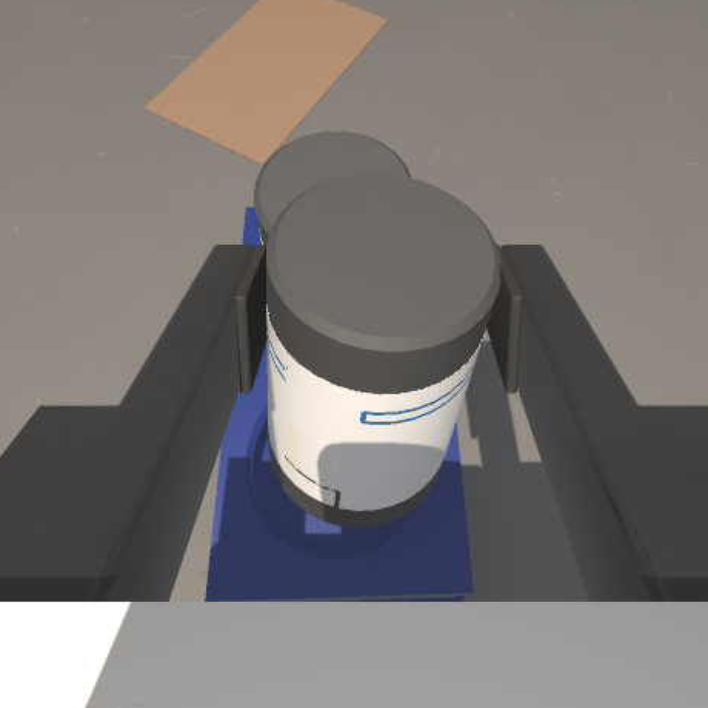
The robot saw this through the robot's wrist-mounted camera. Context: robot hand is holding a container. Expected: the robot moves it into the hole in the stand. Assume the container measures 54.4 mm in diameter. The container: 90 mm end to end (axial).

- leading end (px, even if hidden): (356, 440)
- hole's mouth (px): (337, 456)
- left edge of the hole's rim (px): (251, 461)
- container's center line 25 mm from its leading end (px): (362, 398)
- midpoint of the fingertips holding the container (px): (378, 286)
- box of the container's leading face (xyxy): [275, 371, 435, 523]
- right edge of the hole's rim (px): (422, 452)
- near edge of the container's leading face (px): (361, 523)
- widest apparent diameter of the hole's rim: 178 px
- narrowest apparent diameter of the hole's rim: 170 px
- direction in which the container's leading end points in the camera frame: [-0.10, 0.74, 0.66]
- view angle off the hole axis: 17°
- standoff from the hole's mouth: 30 mm
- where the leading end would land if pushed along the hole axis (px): (356, 469)

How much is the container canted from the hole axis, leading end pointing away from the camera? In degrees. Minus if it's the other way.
-10

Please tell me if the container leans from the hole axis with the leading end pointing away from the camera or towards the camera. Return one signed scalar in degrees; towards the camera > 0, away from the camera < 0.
+10

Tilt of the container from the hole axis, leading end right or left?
left

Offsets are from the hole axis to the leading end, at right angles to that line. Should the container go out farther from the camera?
Yes
